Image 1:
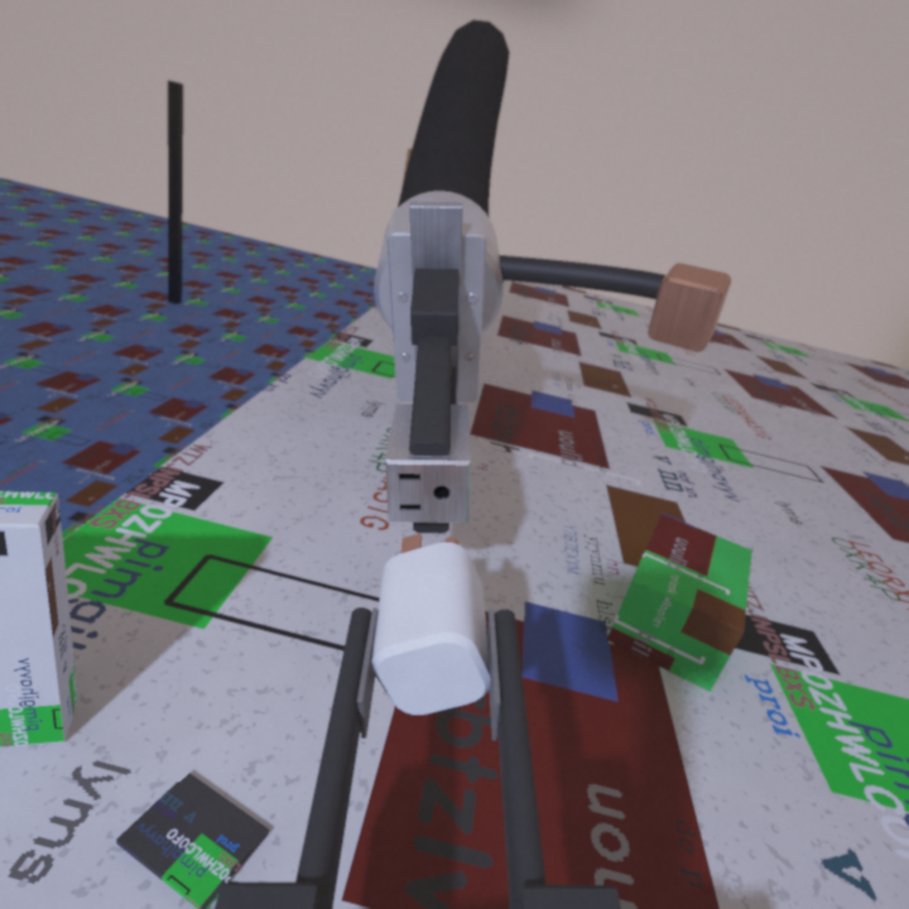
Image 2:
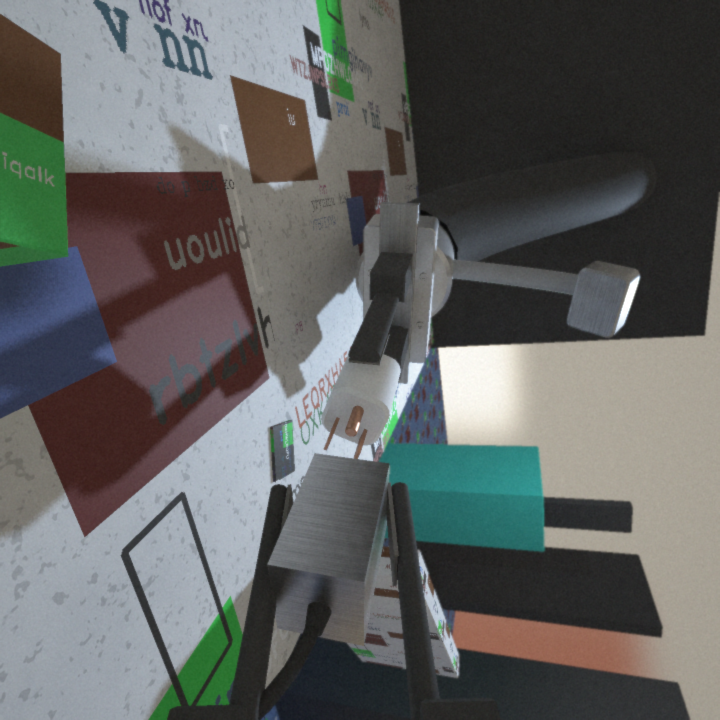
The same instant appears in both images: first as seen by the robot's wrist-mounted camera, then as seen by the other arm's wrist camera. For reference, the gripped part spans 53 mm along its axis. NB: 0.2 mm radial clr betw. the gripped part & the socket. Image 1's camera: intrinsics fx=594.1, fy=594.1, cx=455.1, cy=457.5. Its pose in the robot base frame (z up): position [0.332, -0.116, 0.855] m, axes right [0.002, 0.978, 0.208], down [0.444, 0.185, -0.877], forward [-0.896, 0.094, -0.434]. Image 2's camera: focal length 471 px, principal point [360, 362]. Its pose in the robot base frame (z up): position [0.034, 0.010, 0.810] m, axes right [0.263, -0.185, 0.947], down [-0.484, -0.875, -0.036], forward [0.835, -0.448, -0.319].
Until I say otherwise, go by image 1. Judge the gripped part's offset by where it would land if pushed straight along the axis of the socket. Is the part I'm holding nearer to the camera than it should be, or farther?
It's farther than it should be.
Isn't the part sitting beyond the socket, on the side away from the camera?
Yes
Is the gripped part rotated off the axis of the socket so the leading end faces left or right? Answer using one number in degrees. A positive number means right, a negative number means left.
-1
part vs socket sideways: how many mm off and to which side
4.1 mm, right
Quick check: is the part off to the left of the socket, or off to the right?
It's off to the right.
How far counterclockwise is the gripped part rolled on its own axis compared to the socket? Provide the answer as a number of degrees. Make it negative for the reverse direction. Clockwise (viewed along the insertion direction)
+20
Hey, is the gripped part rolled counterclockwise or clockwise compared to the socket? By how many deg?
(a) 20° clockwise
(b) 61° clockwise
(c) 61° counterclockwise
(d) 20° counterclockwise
d
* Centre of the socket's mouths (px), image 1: [424, 492]
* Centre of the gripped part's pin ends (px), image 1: [434, 546]
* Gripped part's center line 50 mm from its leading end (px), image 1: [432, 671]
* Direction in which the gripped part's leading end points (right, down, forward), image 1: [-0.02, -0.50, 0.86]
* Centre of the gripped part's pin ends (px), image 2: [345, 442]
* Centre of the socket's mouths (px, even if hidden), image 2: [354, 489]
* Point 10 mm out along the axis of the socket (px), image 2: [359, 470]
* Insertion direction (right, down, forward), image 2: [-0.20, 0.49, -0.85]
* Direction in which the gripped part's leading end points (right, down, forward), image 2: [-0.20, 0.51, -0.84]
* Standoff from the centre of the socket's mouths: 20.2 mm
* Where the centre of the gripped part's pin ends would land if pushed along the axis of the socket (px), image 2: [333, 479]
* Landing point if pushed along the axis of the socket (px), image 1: [435, 510]
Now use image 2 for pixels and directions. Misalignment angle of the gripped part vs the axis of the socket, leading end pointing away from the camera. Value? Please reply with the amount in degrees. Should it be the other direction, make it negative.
+1
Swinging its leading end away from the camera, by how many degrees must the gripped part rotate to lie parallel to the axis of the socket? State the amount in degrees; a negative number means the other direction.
-1
